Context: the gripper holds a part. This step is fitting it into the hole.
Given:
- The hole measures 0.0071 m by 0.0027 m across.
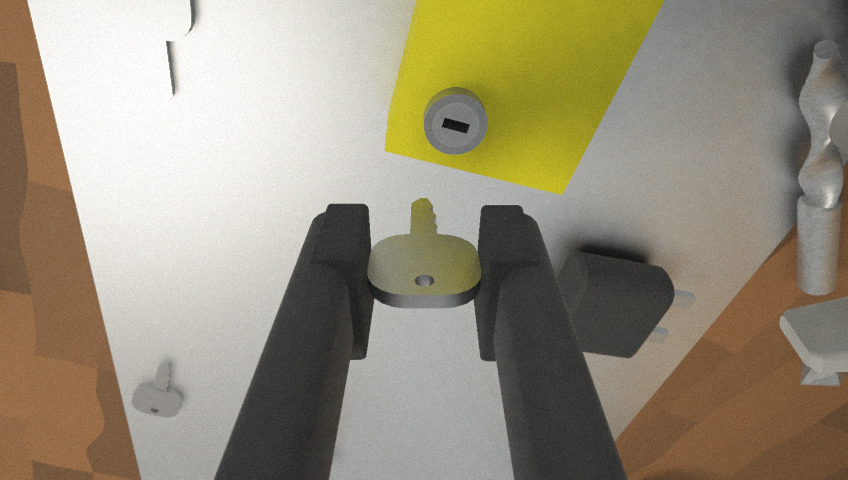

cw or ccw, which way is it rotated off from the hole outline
ccw
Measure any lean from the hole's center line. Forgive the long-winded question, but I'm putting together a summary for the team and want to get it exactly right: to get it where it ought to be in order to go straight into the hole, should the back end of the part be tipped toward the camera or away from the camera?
Away
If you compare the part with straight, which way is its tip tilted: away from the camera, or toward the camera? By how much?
Away from the camera, 5.9 degrees
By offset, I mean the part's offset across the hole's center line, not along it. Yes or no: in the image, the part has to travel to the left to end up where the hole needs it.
No
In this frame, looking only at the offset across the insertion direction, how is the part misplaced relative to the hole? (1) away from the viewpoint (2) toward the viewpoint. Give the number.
1
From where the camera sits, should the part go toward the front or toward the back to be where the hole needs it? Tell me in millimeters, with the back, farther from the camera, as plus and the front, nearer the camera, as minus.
-16.6 mm
